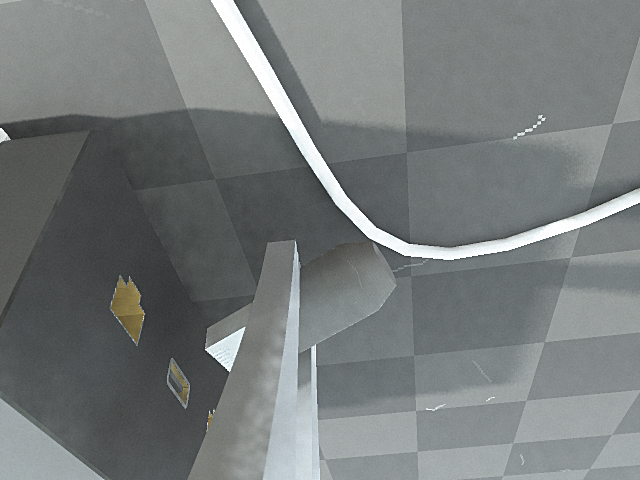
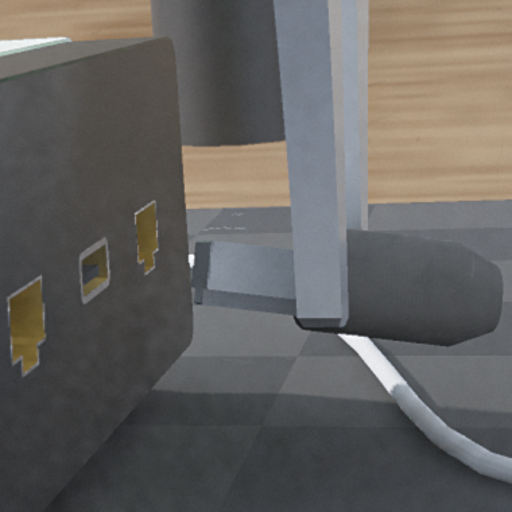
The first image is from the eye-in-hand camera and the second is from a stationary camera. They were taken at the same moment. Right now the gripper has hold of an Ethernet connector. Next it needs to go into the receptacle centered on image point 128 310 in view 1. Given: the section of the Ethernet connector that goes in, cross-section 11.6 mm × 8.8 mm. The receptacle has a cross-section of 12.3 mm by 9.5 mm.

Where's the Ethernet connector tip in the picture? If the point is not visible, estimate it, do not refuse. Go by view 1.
(221, 354)

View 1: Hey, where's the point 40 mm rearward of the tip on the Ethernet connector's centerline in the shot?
(376, 266)

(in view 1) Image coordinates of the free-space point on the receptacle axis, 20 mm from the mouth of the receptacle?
(229, 300)

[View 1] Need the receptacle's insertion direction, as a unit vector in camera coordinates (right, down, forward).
[-0.99, 0.11, 0.07]

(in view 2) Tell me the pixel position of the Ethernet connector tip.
(200, 264)

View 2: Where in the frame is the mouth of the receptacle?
(146, 231)

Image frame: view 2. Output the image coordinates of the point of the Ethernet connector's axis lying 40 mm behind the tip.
(477, 297)

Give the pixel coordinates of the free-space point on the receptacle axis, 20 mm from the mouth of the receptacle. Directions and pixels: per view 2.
(276, 229)

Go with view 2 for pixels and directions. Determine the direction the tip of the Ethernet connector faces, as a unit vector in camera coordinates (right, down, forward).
[-0.99, -0.13, -0.10]

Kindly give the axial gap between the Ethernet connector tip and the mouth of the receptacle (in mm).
13 mm

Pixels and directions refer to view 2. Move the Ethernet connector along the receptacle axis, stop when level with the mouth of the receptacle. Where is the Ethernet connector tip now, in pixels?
(112, 265)

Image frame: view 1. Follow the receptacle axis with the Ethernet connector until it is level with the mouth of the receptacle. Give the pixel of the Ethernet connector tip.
(166, 359)

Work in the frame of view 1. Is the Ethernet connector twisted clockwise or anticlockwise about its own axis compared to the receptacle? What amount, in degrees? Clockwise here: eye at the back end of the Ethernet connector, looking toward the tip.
Clockwise, 12°

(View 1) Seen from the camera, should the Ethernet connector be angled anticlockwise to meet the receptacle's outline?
Yes

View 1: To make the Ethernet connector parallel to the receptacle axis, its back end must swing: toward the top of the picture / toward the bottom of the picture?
Down

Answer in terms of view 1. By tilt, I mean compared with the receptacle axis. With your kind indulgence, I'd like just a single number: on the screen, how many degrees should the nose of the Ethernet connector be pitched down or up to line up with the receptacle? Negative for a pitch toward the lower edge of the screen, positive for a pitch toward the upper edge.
+22°

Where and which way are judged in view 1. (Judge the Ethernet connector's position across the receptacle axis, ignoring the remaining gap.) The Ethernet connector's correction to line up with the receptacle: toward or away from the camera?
Toward

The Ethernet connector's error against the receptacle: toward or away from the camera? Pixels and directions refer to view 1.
Away

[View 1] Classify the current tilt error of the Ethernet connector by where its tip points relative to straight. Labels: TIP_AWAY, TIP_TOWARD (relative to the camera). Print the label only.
TIP_AWAY

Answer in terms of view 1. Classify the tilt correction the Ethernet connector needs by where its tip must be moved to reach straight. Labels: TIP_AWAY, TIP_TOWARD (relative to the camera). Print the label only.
TIP_TOWARD
